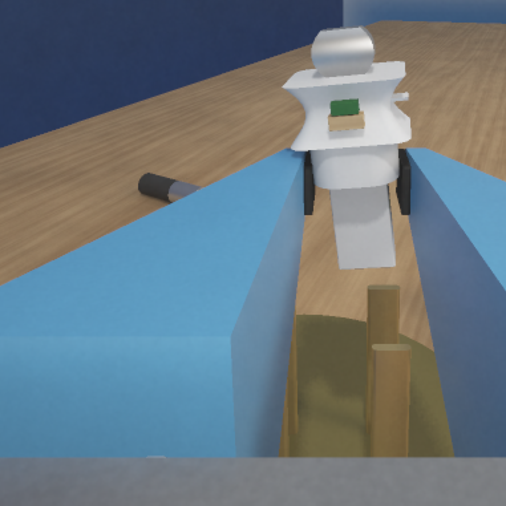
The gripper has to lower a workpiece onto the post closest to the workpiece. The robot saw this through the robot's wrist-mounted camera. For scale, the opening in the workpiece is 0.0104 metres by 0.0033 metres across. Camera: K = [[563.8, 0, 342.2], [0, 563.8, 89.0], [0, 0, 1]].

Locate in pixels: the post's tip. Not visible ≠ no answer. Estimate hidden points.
(391, 346)

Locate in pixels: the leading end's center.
(367, 262)

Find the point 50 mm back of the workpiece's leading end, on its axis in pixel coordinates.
(345, 63)

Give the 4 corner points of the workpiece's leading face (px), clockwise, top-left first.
(341, 256), (395, 253), (395, 267), (338, 270)

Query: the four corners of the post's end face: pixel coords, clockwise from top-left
(371, 343), (410, 343), (411, 350), (372, 350)

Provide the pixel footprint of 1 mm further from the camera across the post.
2.6

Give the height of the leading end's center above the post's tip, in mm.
20.4 mm

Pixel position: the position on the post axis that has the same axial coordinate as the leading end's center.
(392, 271)

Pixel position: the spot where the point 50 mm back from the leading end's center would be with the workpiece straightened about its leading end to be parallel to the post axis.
(369, 62)

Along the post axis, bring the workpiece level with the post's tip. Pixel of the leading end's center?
(367, 335)

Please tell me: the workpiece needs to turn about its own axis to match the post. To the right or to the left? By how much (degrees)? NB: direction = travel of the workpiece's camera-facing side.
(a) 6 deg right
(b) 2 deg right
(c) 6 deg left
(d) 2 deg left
a

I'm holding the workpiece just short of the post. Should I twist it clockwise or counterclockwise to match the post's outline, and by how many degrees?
Counterclockwise, 6 degrees.

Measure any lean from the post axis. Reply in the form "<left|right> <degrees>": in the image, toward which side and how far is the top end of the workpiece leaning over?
left 6

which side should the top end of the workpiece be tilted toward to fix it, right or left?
right

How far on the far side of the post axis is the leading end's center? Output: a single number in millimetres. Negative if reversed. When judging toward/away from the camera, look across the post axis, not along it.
+4.1

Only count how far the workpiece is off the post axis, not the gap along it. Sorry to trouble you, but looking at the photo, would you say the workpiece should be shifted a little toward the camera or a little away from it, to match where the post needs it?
toward

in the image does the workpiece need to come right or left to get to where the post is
right

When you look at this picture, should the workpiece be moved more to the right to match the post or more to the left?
right

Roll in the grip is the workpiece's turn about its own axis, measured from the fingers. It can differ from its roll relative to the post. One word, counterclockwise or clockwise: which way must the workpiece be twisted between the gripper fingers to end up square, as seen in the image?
counterclockwise

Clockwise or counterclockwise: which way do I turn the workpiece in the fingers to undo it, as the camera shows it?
counterclockwise

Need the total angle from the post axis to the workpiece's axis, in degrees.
6 deg
